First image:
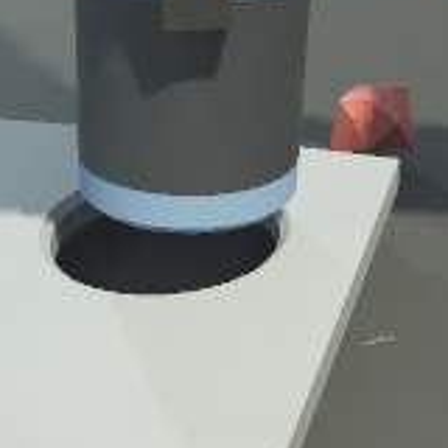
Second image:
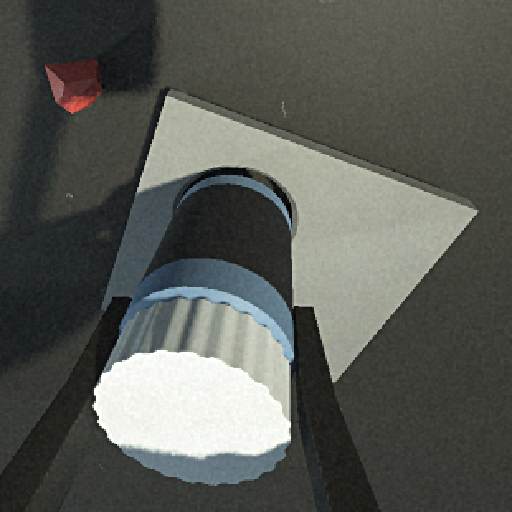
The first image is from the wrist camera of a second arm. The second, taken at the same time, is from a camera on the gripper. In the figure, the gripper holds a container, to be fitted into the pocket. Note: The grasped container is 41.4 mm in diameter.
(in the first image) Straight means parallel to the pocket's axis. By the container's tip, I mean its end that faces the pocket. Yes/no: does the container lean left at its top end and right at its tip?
no
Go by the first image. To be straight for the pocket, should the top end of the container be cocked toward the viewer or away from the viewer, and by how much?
Toward the viewer, 3°
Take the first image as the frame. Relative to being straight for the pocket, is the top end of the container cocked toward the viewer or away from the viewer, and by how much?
Away from the viewer, 3°
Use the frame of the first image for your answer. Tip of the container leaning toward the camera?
Yes
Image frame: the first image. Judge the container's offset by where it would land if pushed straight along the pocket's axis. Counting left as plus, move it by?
4.9 mm
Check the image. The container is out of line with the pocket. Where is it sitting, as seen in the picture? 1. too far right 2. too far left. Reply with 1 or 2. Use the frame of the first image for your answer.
1
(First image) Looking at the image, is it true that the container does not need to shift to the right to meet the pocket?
Yes
